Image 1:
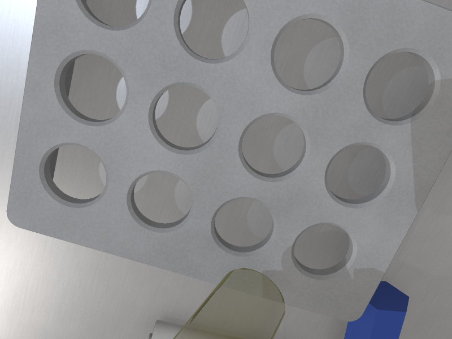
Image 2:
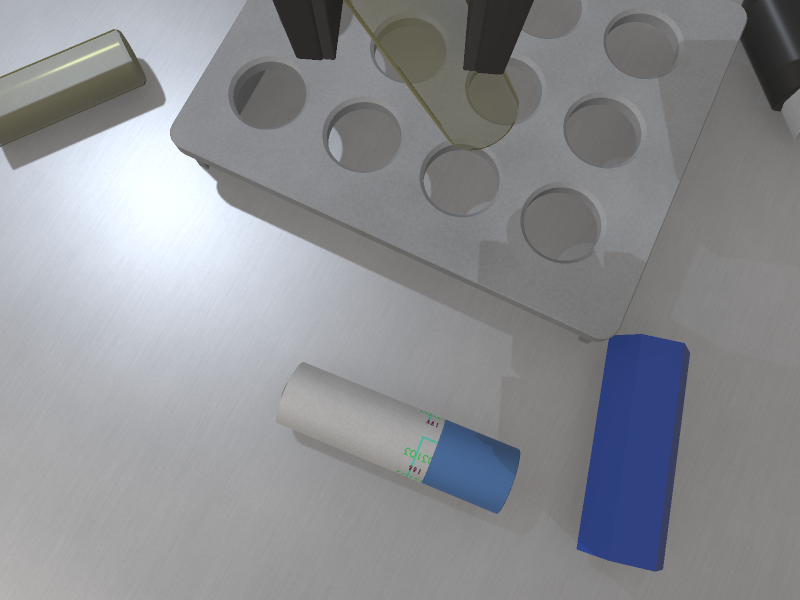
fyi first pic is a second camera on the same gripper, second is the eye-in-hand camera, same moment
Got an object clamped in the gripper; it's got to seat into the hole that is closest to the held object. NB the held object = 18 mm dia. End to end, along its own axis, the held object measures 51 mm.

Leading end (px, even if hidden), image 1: (252, 297)
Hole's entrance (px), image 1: (243, 227)
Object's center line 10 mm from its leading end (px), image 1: (236, 322)
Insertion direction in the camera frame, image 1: [0.02, -0.32, 0.95]
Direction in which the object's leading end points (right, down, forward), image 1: [0.43, -0.27, 0.86]
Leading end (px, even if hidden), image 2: (480, 115)
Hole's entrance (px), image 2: (461, 177)
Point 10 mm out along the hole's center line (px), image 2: (465, 162)
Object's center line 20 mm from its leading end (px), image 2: (448, 63)
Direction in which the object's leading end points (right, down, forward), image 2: [0.42, 0.26, 0.87]
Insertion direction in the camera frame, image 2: [0.01, 0.22, 0.98]
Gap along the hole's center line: 3.68 cm
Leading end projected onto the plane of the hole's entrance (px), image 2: (465, 181)
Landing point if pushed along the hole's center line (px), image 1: (247, 230)
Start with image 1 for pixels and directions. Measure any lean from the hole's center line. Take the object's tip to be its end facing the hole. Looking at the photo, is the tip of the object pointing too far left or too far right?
It's pointing too far right.
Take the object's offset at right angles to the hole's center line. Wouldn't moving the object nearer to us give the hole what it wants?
Yes
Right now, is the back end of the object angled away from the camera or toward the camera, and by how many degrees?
Toward the camera, 3 degrees
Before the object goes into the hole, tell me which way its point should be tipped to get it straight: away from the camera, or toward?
Toward
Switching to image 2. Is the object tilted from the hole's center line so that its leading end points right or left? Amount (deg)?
25° right
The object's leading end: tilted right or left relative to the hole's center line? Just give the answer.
Right
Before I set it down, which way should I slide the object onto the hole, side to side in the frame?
Left
